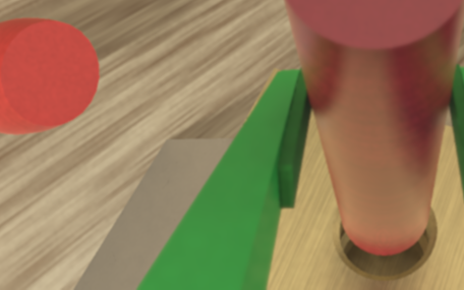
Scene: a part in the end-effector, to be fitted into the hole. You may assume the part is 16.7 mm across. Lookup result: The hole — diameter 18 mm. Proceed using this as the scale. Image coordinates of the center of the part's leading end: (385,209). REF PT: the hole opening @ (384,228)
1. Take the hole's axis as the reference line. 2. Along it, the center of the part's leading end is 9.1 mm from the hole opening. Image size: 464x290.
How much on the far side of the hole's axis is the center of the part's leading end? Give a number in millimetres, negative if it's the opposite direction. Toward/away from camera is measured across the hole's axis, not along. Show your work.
Tip at (385,209), hole at (384,228)
Gap along the axis ≈ 9.1 mm
Pushed straight in, it lands at (384,229)
Its miss has a component of 0.8 px nearer to the camera
Scale that way ≈ 4.89 px/mm
Offset = 0.8 / 4.89 = 0.2 mm
Final answer: -0.2
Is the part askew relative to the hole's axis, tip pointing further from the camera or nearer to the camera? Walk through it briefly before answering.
Tip at (385,209)
50 mm back along its center line: (381,127)
If it were straight, that would be at (392,58)
The difference has a component of 65.0 px nearer to the camera
At about 6.18 px/mm, that's 65.0 / 6.18 = 10.5 mm
Its back end leans asin(10.5 / 50) = 12° that way, so its tip points further from the camera
Final answer: Further
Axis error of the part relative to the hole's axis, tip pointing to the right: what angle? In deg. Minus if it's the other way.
1
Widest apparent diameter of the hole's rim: 91 px
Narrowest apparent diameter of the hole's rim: 87 px
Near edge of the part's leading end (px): (382,255)
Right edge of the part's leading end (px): (429,210)
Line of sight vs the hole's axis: 23°
